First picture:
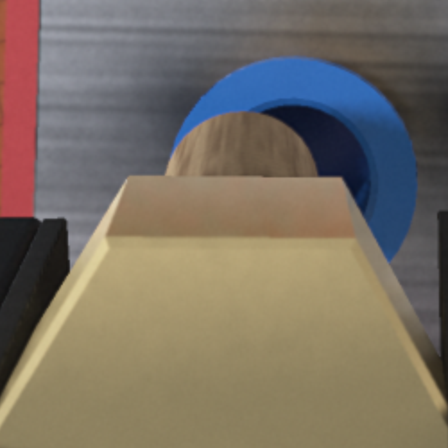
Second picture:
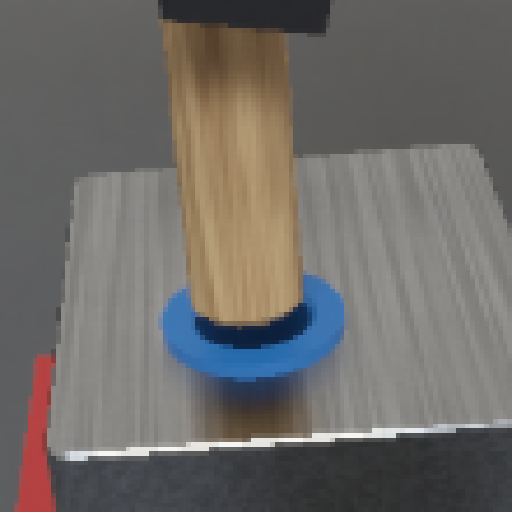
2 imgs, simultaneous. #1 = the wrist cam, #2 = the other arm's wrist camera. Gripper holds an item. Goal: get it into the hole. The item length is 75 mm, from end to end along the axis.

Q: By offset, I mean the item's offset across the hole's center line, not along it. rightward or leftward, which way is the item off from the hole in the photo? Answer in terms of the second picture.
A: leftward

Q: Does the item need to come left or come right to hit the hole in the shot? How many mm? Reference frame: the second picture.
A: Right, 0.6 mm

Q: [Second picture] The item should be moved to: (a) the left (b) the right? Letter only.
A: b

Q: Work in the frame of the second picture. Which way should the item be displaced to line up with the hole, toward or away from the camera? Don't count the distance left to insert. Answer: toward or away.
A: away

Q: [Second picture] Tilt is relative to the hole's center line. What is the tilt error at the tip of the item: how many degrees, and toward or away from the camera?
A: 5° toward the camera

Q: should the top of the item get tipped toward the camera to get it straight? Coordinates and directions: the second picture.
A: yes
